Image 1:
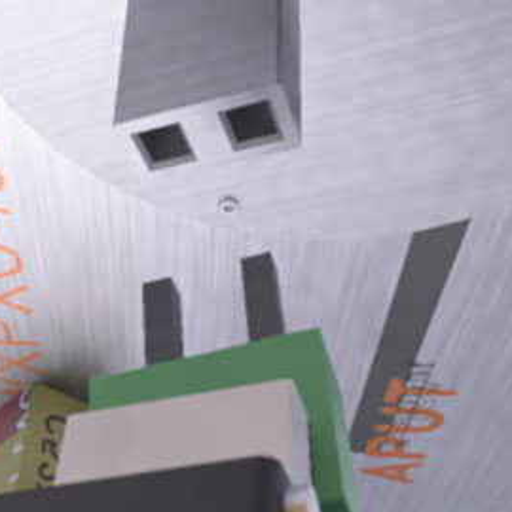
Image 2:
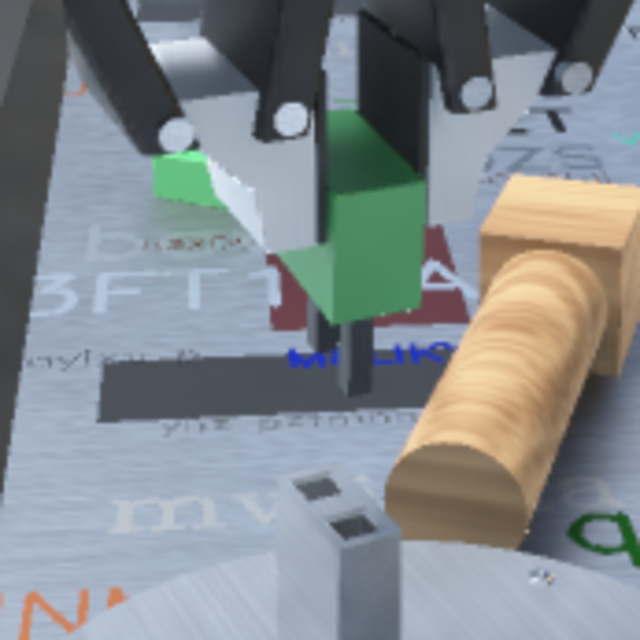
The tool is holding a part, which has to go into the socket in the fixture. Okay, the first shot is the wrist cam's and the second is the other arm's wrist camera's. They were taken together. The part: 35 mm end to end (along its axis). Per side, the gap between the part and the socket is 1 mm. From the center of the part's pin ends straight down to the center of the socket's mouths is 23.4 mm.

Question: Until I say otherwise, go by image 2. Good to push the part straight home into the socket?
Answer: No. Swing the part's rear end 6 degrees away from the camera, pivoting on its tip. Roll it 3 degrees counterclockwise, as seen from its rear end. Move the part 1.1 mm away from the camera. Then guide it straight in.
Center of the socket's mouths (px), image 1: (207, 137)
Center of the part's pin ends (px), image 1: (209, 277)
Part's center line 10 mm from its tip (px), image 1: (215, 345)
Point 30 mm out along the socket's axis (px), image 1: (197, 324)
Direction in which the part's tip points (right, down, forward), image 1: [-0.07, -0.86, 0.50]
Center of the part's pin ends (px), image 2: (338, 366)
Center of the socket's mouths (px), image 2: (336, 504)
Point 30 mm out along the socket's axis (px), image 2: (334, 322)
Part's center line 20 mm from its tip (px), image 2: (342, 245)
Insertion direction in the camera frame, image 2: [0.00, 0.94, 0.33]
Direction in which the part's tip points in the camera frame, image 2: [-0.04, 0.91, 0.42]
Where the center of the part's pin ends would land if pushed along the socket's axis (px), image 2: (340, 508)
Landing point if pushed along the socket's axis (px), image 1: (216, 135)
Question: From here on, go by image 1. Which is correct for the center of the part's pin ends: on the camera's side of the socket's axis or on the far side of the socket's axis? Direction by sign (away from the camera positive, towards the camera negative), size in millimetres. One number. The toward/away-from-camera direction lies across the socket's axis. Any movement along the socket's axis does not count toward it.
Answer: -0.4
